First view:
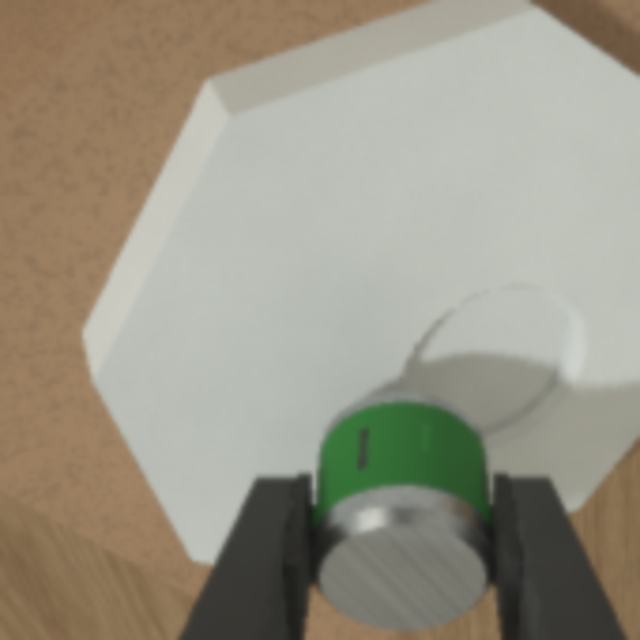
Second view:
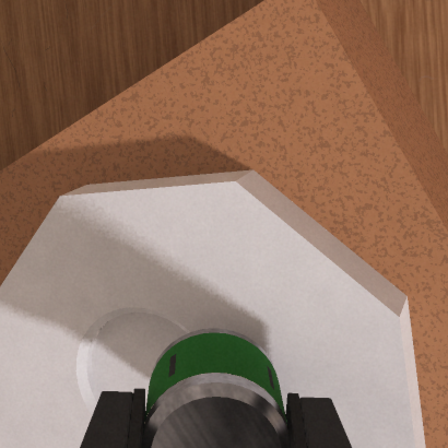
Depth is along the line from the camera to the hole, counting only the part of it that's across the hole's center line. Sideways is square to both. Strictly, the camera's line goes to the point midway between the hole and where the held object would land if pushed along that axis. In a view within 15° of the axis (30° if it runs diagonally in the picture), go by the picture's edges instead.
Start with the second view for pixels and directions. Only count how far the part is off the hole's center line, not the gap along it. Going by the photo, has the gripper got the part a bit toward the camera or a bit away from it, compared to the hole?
A bit toward the camera, 17.4 mm.
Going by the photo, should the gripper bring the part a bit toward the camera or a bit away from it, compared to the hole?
A bit away from the camera, 17.4 mm.
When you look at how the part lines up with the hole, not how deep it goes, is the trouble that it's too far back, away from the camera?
No
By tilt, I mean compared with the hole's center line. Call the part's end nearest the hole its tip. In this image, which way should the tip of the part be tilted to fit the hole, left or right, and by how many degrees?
Right, 17 degrees
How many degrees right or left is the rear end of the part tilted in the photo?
17° right.
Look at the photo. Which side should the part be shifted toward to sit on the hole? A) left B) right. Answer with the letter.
A
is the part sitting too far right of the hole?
yes
